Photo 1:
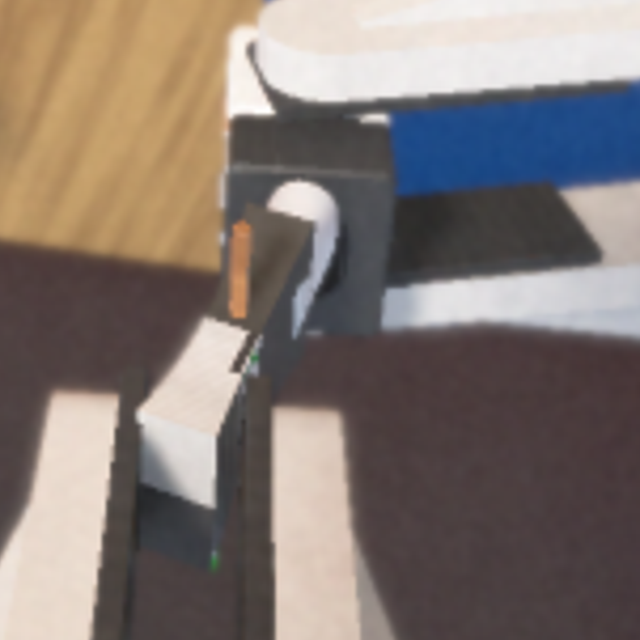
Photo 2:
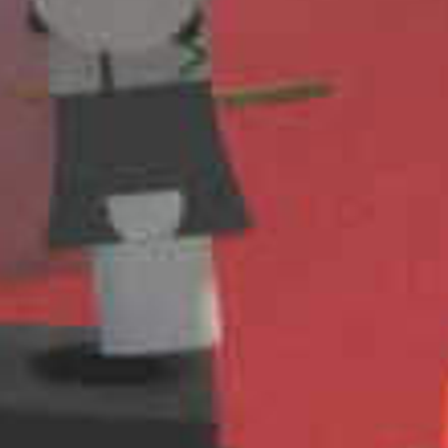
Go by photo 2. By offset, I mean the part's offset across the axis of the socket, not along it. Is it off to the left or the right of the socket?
right
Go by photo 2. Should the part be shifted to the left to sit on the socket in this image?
Yes
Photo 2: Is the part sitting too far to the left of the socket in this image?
No
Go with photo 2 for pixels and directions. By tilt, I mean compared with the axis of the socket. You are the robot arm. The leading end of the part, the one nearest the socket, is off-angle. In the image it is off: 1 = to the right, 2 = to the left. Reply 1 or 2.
1
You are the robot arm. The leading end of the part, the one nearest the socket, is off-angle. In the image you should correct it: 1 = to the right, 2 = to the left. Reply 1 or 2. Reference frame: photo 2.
2
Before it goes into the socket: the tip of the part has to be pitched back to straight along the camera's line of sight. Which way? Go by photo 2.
Away from the lens
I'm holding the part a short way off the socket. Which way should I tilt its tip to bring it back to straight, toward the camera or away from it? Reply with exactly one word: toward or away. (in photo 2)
away
